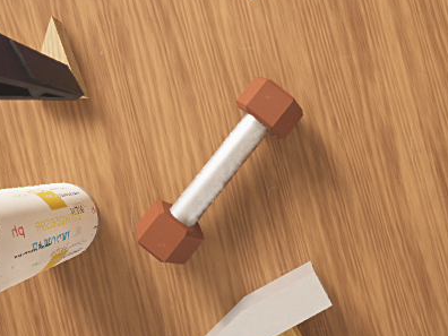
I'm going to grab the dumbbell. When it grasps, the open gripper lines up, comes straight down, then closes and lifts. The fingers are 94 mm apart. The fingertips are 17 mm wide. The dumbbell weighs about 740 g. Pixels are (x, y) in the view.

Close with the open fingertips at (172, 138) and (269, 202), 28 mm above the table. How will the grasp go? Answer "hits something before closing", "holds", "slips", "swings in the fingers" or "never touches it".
slips
